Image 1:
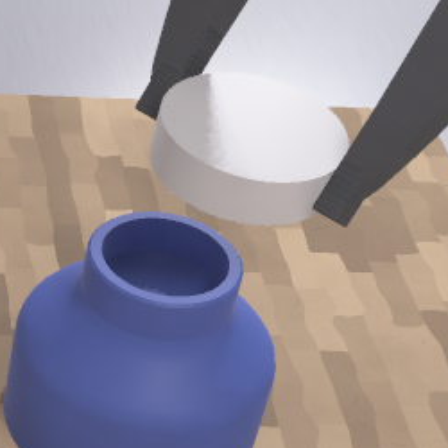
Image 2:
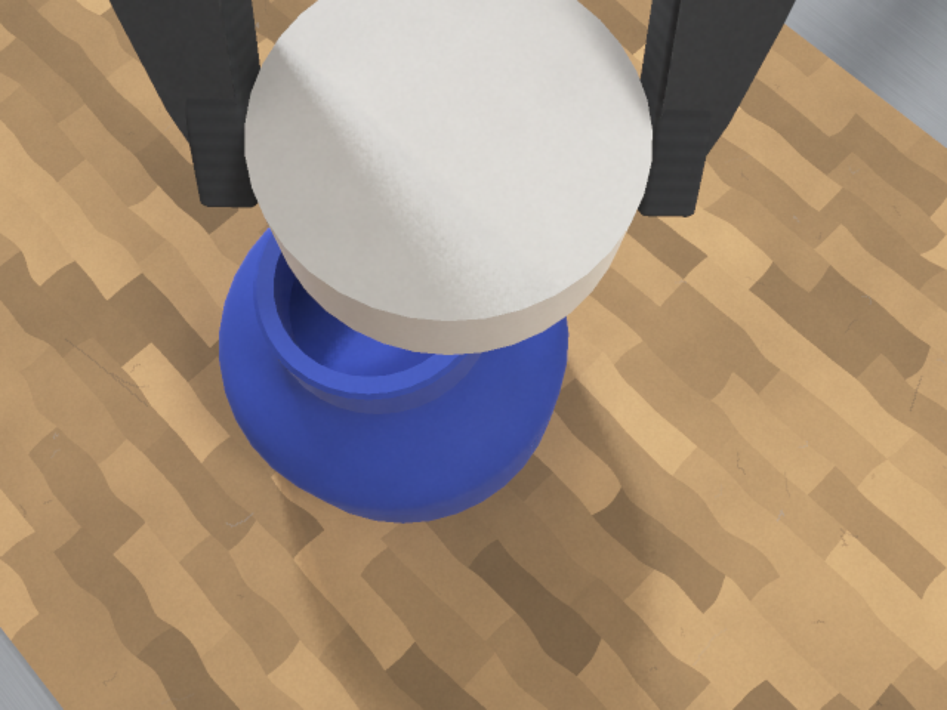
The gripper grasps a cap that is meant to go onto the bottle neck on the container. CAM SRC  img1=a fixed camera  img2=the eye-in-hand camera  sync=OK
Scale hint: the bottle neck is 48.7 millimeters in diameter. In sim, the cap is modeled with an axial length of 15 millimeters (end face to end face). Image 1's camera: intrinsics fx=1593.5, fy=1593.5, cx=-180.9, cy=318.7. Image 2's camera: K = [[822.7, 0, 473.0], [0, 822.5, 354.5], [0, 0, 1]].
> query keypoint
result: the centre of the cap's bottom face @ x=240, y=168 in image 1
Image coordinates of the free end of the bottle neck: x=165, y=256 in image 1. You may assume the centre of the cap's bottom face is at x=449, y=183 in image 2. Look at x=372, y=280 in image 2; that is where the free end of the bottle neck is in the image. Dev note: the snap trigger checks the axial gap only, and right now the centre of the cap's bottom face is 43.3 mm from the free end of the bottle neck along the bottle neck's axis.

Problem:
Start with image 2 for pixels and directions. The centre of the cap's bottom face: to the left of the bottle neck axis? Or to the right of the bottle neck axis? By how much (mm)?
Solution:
16.6 mm right

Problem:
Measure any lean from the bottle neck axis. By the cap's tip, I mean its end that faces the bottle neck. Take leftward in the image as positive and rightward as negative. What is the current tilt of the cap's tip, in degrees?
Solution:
3°

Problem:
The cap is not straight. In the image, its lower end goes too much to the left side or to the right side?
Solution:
left

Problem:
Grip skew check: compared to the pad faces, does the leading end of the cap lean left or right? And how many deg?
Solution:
0°

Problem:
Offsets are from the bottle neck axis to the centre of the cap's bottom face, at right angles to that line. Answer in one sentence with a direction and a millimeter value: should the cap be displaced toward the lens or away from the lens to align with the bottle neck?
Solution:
It should be displaced 5.7 mm away from the lens.
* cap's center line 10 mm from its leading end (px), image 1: x=249, y=140
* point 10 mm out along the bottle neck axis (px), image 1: x=171, y=230
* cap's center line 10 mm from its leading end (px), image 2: x=449, y=148
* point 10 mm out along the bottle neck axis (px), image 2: x=365, y=260
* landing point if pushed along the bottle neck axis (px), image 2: x=460, y=286
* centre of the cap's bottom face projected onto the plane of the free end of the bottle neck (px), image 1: x=209, y=284

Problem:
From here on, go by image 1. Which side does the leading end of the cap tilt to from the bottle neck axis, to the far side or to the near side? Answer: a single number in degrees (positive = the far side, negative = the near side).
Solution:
1
